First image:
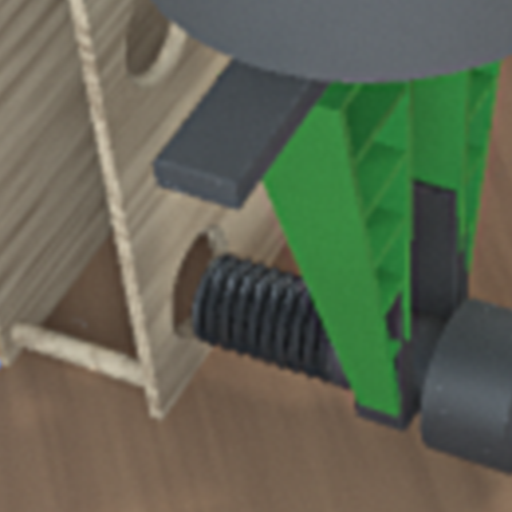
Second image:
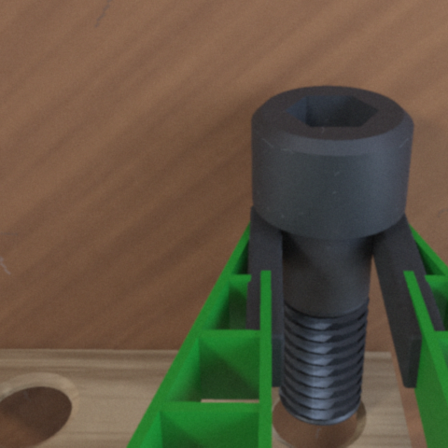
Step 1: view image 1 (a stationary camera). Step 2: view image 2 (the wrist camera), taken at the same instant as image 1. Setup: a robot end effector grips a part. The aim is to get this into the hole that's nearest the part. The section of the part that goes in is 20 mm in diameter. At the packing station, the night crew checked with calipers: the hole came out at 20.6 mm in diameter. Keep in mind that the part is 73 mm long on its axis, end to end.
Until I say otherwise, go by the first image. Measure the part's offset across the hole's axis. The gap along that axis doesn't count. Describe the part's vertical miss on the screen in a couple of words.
Too far down
